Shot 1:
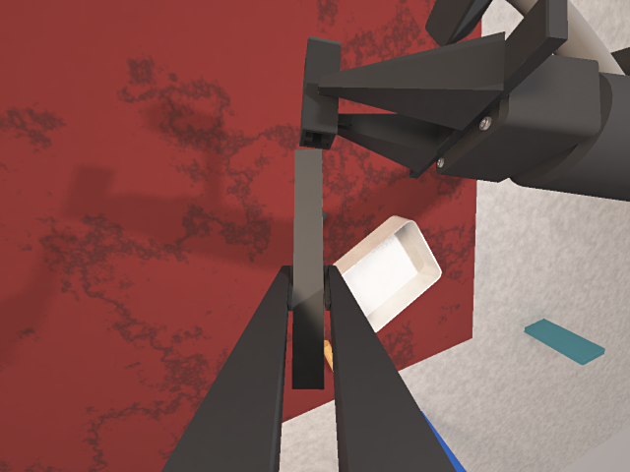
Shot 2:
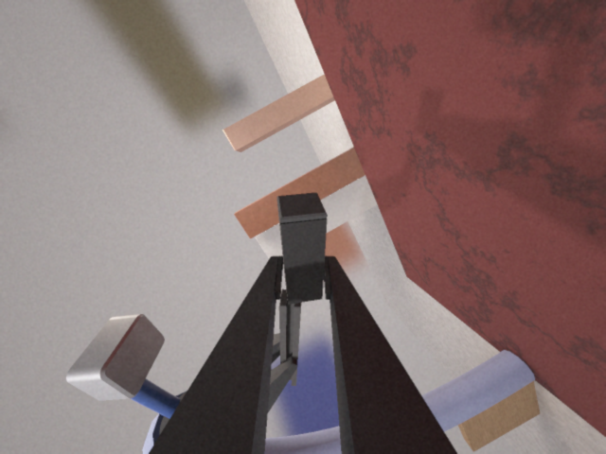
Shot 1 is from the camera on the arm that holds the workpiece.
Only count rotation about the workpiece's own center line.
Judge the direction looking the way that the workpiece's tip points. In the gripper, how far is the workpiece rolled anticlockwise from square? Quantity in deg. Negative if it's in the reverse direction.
4.2
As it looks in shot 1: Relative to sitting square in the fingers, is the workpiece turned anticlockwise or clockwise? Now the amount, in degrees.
anticlockwise, 4.2°
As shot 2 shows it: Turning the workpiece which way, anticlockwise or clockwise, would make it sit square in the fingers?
anticlockwise
